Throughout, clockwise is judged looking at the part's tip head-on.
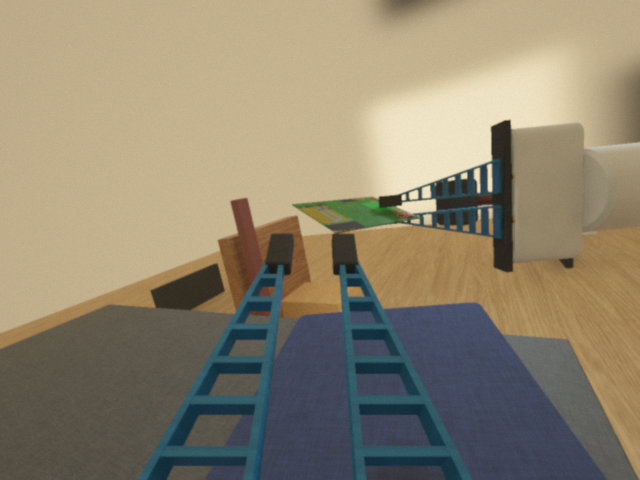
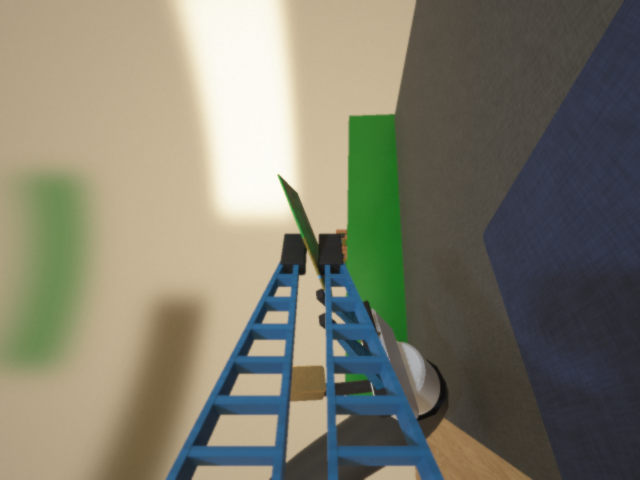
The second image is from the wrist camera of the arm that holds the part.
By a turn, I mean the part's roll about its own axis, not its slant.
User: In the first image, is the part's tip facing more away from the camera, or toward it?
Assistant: Toward
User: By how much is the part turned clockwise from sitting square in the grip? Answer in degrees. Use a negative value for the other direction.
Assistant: 22
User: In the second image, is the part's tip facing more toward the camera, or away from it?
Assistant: Away
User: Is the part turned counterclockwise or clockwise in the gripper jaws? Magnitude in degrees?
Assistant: Clockwise, 22 deg
